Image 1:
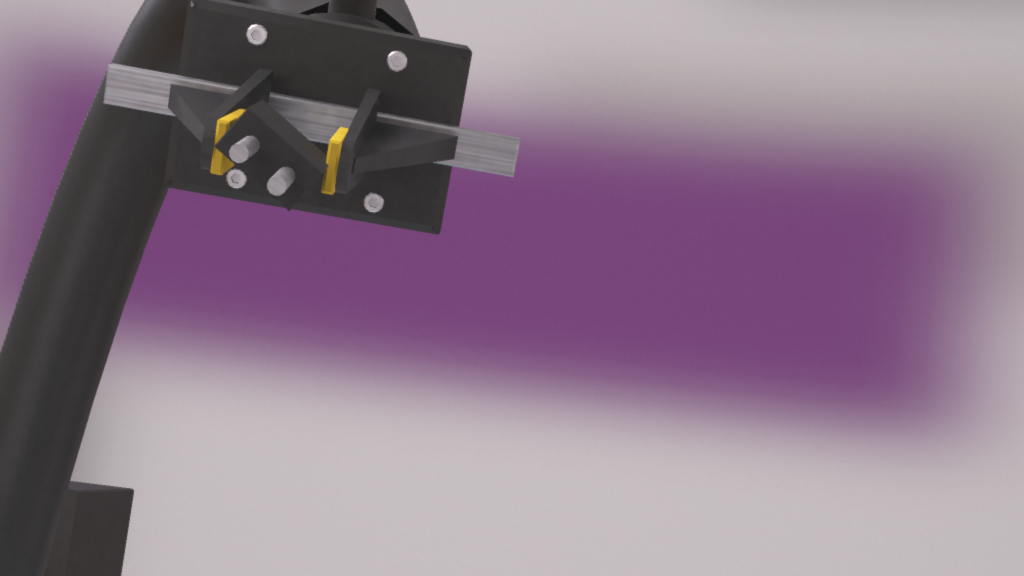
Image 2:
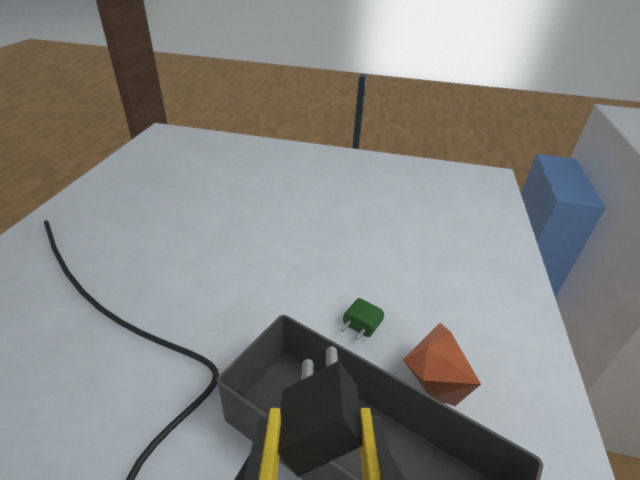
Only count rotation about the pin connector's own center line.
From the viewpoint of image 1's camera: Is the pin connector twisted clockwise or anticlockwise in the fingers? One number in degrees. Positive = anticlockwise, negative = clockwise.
-32
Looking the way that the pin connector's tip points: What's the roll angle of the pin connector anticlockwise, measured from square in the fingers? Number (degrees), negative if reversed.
+32
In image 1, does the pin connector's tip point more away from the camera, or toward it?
Toward
